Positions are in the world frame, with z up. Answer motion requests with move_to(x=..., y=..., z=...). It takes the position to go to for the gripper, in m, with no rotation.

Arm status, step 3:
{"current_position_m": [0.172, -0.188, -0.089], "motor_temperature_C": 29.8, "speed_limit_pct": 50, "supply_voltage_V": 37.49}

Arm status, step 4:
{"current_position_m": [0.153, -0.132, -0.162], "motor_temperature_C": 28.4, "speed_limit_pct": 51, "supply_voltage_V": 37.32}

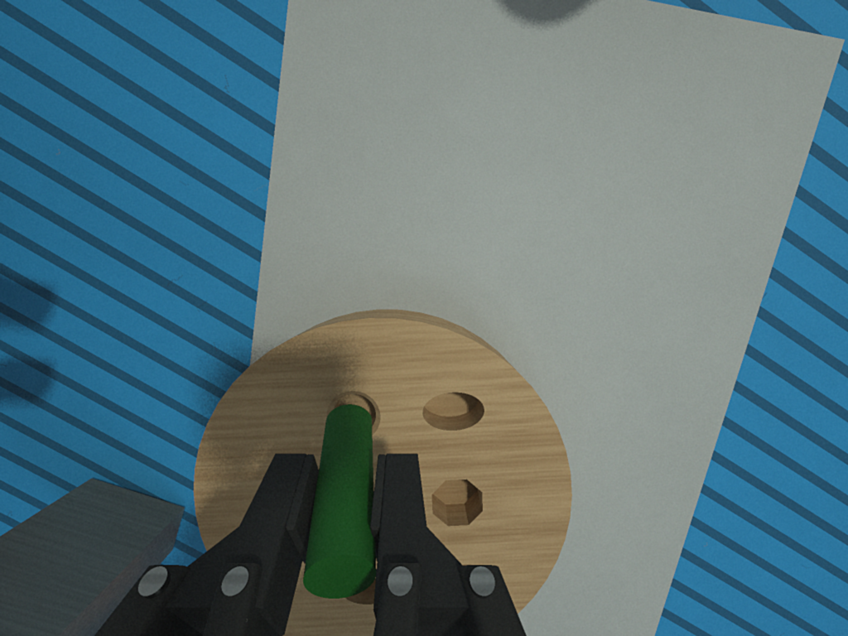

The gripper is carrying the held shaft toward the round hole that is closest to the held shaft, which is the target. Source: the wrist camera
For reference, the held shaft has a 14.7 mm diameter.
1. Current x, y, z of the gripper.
[0.153, -0.132, -0.162]

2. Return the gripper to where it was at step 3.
move_to(x=0.172, y=-0.188, z=-0.089)

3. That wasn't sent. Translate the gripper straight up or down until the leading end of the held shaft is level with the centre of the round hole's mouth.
move_to(x=0.153, y=-0.132, z=-0.170)
